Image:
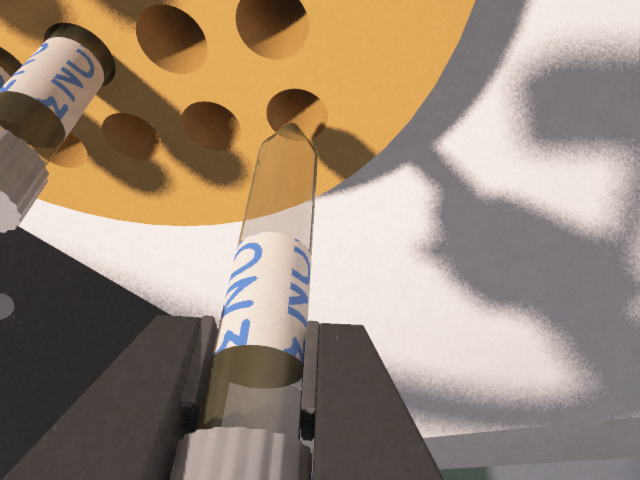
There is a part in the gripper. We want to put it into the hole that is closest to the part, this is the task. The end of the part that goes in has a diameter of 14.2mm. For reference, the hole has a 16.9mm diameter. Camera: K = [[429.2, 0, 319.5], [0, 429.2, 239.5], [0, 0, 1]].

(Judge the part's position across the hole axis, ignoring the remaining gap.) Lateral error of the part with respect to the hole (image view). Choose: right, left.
Left
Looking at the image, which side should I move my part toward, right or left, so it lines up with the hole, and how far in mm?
Right, 0.7 mm
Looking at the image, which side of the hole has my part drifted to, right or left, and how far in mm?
Left, 0.7 mm
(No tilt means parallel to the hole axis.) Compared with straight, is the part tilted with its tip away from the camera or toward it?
It's tilted with its tip away from the camera.
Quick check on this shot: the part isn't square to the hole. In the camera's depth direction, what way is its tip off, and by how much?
Away from the camera, 4°
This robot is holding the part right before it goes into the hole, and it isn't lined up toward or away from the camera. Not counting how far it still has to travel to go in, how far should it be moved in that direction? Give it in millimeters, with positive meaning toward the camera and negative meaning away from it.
-1.4 mm
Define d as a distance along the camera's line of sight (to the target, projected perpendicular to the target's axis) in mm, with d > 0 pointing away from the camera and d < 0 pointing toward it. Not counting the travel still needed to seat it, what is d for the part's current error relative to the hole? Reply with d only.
-1.4
